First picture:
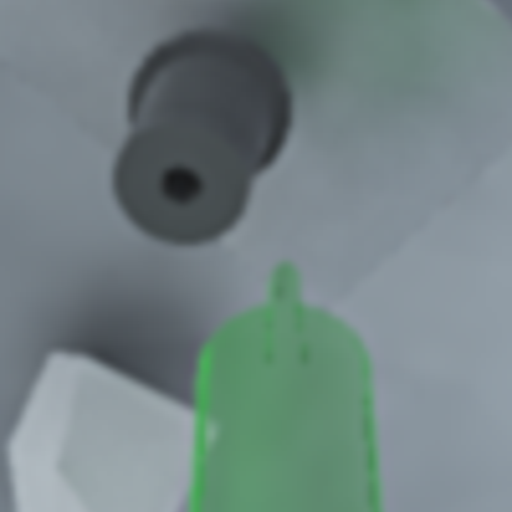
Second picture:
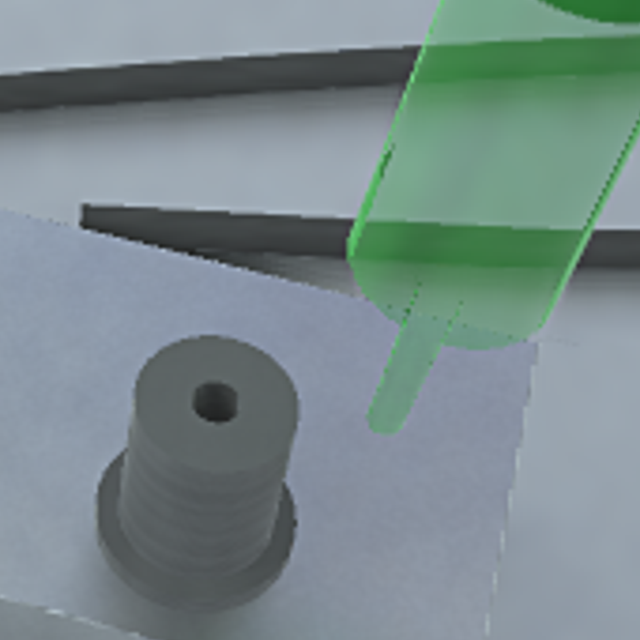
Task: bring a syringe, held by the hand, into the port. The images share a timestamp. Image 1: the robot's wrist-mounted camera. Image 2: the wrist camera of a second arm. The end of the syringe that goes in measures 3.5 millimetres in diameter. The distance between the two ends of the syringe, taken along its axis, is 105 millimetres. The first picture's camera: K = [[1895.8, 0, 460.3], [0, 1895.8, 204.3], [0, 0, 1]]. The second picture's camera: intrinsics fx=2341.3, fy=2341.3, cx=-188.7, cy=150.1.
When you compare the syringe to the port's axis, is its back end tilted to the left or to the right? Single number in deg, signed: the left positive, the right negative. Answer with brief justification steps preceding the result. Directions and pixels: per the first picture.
Tip at (284, 274)
30 mm back along its center line: (285, 444)
If it were straight, that would be at (240, 446)
The difference has a component of 42.0 px to the right
At about 11.64 px/mm, that's 42.0 / 11.64 = 3.6 mm
Its back end leans asin(3.6 / 30) = 7° that way, so its tip points to the left
Final answer: -7
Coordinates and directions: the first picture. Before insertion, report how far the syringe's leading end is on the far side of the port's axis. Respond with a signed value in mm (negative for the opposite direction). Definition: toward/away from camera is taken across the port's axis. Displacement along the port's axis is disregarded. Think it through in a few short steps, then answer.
The first picture: tip at (284, 274), port at (180, 185)
The second picture: tip at (384, 421), port at (216, 402)
Let g be the gap along the axis, d the offset away from the first picture's camera, and s the offset to the right in the first picture
s ≈ 12.4 mm
In the first picture it looks 4.6 mm out along the axis: 0.48 g + 0.87 d - 0.06 s = 4.6
In the second picture it looks 1.1 mm out along the axis: 0.57 g - 0.76 d + 0.3 s = 1.1
Solving: g = 2.1 mm, d = 5.0 mm
Final answer: 5.0
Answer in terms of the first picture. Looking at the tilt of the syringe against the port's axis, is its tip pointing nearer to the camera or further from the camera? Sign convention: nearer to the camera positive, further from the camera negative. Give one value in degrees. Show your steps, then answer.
Tip at (284, 274)
30 mm back along its center line: (285, 444)
If it were straight, that would be at (240, 446)
The difference has a component of 12.8 px nearer to the camera
At about 9.58 px/mm, that's 12.8 / 9.58 = 1.3 mm
Its back end leans asin(1.3 / 30) = 2° that way, so its tip points further from the camera
Final answer: -2
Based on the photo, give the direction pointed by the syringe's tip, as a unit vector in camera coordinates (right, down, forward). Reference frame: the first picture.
[-0.09, -0.46, 0.89]
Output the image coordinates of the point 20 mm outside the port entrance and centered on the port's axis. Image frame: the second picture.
(244, 254)
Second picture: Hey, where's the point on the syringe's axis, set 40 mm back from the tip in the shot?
(538, 70)
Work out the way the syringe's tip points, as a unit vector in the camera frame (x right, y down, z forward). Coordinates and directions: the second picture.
[-0.09, 0.69, 0.72]
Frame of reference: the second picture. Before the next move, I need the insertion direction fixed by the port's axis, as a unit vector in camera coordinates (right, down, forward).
[0.03, 0.65, 0.76]
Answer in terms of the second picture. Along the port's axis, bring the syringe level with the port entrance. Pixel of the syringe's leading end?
(379, 436)
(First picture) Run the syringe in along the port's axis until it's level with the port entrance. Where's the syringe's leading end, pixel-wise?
(287, 263)
